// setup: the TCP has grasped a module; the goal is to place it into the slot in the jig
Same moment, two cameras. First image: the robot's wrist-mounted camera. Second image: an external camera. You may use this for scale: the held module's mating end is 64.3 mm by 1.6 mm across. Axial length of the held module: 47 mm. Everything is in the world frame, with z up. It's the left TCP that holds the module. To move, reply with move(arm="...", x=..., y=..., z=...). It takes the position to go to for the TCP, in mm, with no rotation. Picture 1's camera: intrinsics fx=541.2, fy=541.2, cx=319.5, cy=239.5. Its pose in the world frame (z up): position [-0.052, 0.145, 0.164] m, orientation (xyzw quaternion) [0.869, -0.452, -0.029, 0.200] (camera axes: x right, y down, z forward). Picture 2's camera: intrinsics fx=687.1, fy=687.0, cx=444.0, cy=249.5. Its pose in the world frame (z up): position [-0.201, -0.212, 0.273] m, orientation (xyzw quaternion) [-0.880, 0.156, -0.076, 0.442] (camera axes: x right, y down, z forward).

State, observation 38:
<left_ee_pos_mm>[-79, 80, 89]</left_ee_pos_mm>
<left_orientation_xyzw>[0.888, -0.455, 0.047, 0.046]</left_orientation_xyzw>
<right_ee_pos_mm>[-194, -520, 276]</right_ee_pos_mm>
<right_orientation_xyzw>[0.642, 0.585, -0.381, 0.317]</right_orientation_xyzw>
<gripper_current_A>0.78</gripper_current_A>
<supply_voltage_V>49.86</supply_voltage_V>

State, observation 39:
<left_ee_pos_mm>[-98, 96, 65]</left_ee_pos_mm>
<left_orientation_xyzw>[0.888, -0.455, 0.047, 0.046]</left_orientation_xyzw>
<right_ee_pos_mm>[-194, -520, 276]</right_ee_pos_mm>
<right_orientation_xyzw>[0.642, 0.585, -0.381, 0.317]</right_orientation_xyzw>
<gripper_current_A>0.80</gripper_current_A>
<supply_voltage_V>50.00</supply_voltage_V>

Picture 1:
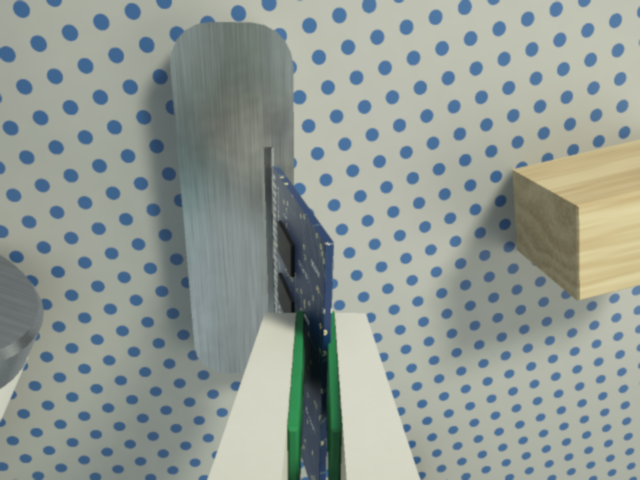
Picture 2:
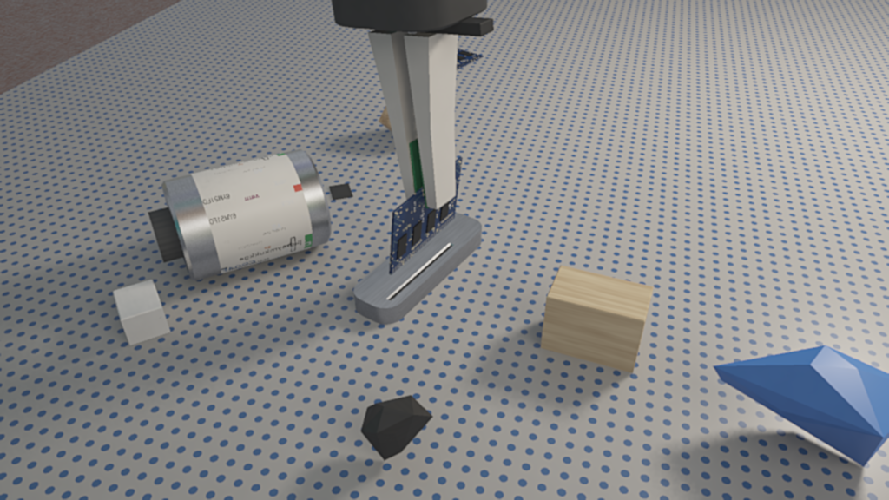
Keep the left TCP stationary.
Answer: move(arm="left", x=-98, y=96, z=65)

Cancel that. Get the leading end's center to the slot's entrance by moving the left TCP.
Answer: move(arm="left", x=-99, y=96, z=46)
